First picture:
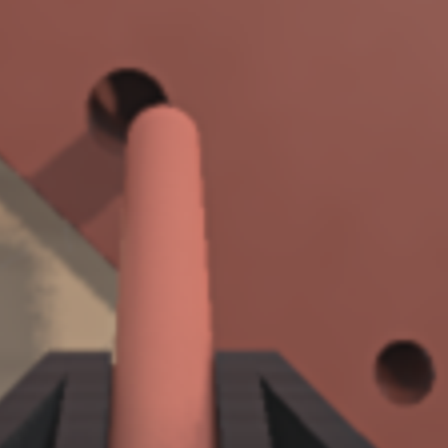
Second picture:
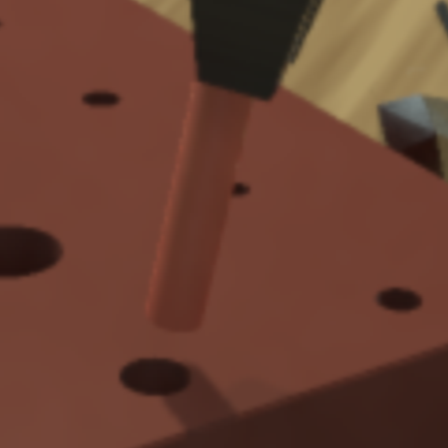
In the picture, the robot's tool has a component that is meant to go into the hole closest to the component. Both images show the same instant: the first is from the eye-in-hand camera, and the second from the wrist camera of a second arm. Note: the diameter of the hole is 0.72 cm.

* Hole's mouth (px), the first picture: (127, 112)
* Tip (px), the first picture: (163, 142)
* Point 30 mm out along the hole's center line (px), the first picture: (108, 251)
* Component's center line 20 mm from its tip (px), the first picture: (163, 291)
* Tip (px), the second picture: (173, 316)
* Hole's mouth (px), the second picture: (155, 376)
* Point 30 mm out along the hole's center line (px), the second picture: (162, 94)
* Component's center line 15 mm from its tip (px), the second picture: (203, 183)
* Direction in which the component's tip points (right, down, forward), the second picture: [-0.17, 0.86, 0.49]
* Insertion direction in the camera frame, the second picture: [-0.01, 0.89, 0.46]
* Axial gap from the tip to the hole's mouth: 5 mm
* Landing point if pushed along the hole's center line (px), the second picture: (172, 362)
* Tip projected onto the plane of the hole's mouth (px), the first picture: (163, 123)
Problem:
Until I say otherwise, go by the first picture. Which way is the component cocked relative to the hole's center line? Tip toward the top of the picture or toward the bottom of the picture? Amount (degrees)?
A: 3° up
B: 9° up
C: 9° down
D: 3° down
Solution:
B
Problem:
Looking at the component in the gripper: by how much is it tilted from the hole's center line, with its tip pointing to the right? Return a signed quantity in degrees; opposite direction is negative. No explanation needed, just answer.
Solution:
-1
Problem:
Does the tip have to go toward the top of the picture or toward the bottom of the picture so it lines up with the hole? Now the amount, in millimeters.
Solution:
1 mm up
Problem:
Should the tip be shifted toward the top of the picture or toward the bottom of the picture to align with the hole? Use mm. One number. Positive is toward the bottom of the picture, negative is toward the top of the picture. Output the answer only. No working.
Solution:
-1
